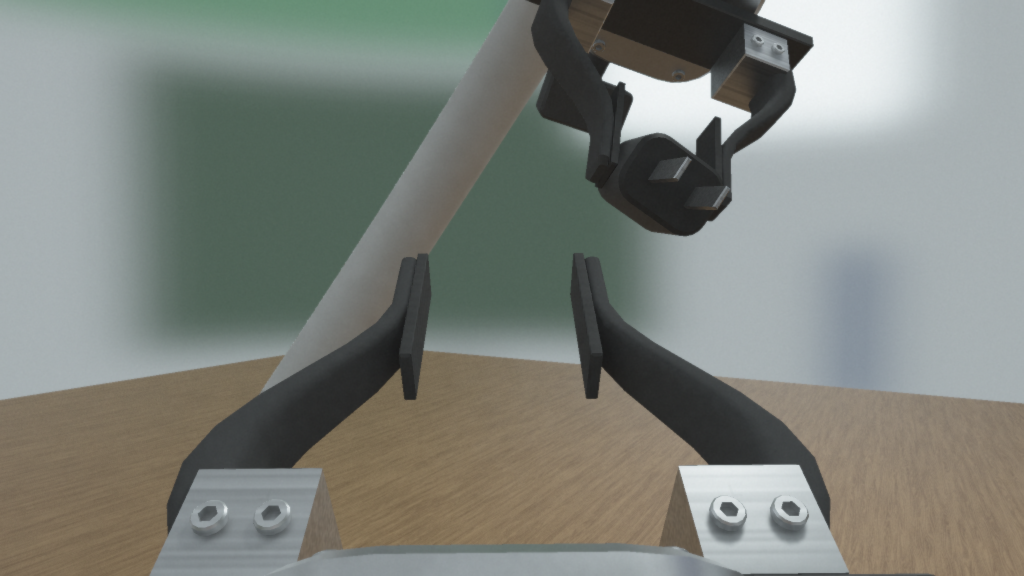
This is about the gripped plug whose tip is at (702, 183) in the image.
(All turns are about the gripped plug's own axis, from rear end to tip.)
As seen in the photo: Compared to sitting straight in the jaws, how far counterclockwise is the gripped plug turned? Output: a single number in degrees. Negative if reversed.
-16
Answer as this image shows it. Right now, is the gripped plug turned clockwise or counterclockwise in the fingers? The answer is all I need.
clockwise
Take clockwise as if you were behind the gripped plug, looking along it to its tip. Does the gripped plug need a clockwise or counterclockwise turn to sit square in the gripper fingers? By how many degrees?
16° clockwise
